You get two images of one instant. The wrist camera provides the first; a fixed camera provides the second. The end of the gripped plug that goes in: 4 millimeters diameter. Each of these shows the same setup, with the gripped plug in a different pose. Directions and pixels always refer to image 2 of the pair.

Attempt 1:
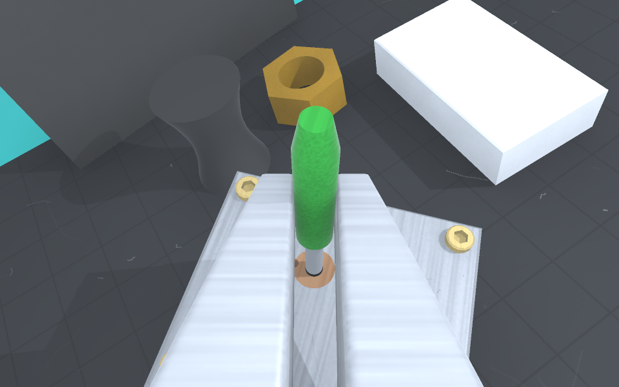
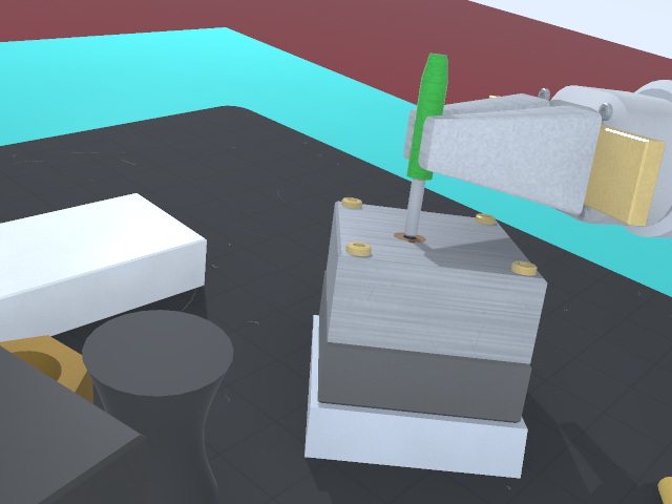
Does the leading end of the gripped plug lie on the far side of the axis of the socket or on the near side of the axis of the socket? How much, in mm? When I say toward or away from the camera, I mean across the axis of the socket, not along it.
0.0 mm
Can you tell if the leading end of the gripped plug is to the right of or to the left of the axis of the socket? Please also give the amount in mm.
0.0 mm
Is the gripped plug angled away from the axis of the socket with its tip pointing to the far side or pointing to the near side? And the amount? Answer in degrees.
0 degrees
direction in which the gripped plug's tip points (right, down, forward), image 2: [-0.13, 0.95, 0.28]

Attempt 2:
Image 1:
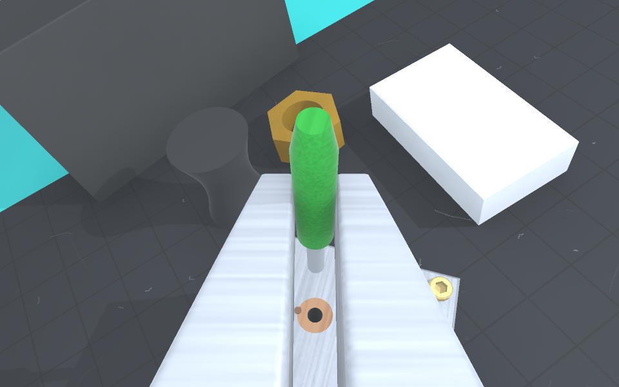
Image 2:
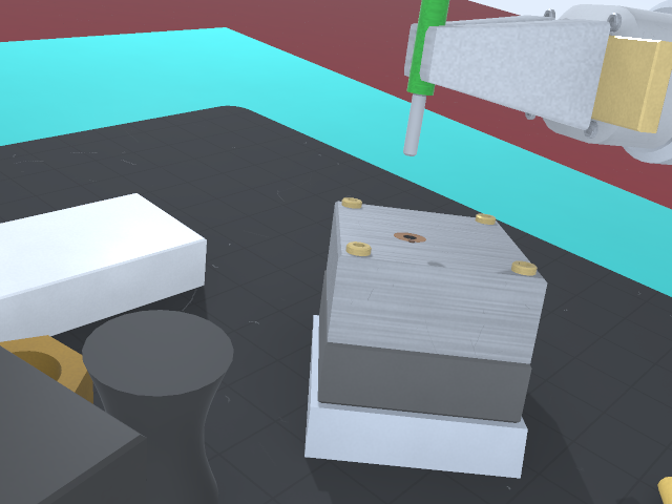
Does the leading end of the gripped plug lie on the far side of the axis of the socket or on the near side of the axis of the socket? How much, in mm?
near side, 1.6 mm
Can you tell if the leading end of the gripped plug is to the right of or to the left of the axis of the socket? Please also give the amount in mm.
left, 3.8 mm
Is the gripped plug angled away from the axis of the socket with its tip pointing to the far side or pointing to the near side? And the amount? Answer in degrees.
far side, 1 degree
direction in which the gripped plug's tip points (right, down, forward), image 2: [-0.14, 0.95, 0.29]

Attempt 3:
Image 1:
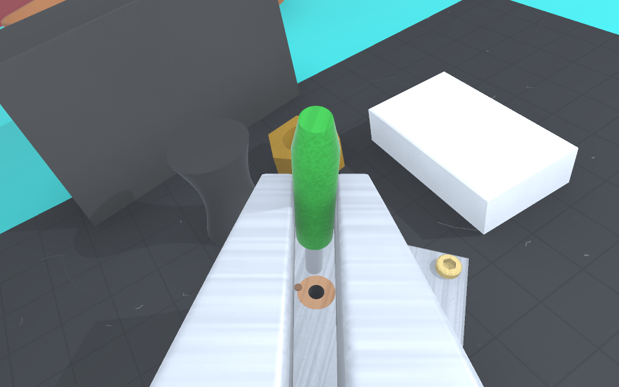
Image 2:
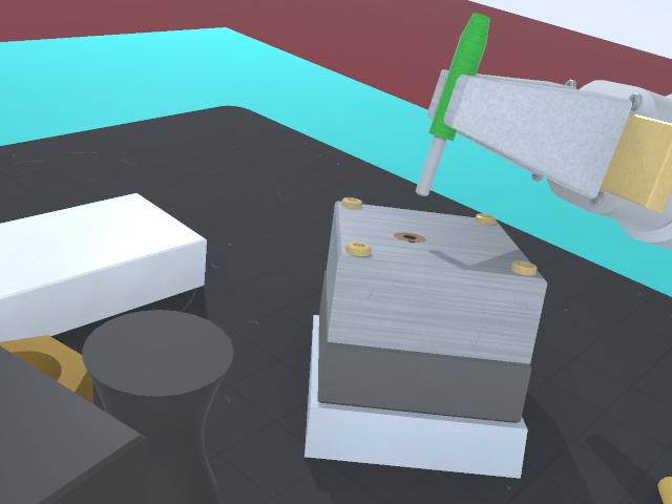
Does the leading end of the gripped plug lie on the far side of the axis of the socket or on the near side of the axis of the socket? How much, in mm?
near side, 0.2 mm
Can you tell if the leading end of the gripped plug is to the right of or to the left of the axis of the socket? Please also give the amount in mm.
right, 1.4 mm
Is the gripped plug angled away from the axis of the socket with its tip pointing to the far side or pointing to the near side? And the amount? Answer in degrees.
near side, 4 degrees
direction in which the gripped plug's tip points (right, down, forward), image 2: [-0.30, 0.93, 0.22]
